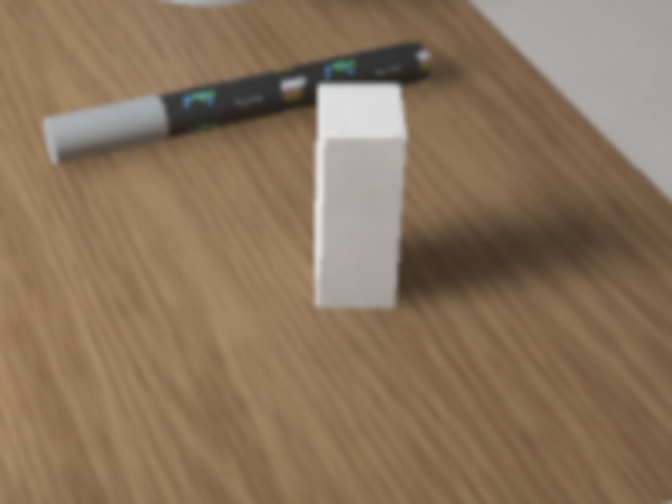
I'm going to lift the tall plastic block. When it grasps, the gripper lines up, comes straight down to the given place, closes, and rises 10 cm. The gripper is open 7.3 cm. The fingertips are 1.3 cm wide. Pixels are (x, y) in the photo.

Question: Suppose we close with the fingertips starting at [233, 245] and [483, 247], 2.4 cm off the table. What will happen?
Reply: It's held firmly, and lifts cleanly.
